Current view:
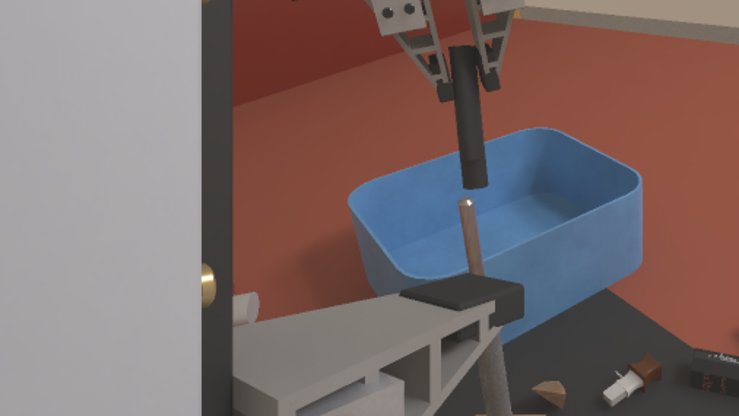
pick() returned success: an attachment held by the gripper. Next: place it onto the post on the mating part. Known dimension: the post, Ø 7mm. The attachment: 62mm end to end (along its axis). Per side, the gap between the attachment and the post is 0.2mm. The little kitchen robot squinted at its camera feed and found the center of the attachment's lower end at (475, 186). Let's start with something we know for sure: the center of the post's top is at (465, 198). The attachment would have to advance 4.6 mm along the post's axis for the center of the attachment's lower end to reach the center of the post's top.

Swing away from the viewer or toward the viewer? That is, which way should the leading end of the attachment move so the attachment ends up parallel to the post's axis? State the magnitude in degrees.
away, 18 deg
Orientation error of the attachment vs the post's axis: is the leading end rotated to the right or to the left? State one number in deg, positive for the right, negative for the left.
-3
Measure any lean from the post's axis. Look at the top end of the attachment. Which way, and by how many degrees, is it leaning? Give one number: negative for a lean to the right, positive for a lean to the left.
-3°
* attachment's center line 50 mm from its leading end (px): (464, 74)
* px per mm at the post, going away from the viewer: 1.1
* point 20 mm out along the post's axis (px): (458, 158)
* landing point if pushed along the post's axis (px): (477, 195)
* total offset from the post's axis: 5.4 mm
